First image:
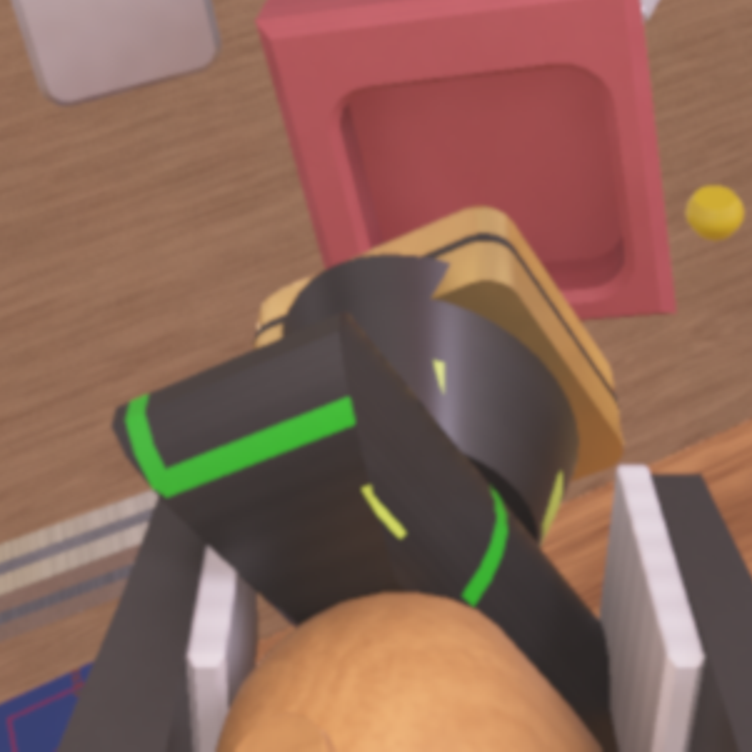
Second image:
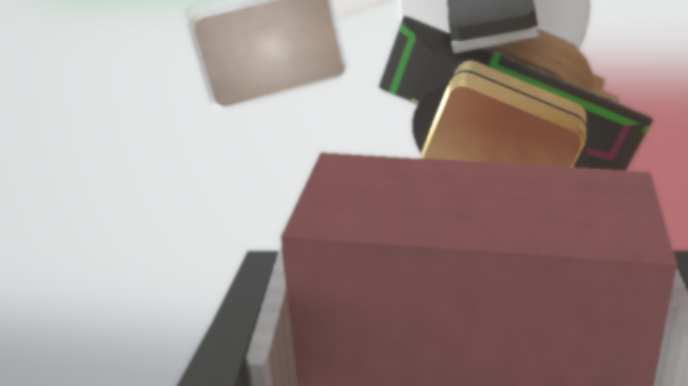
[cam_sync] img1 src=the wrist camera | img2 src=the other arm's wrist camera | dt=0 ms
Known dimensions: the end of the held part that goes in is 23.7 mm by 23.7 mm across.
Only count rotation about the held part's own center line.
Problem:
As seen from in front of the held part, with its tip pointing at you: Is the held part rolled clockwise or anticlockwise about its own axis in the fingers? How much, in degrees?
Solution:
clockwise, 32°
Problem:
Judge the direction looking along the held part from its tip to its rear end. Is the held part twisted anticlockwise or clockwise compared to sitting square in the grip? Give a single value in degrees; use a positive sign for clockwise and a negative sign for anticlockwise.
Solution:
32
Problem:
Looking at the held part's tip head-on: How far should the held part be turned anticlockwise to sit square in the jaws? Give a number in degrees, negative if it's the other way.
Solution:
32
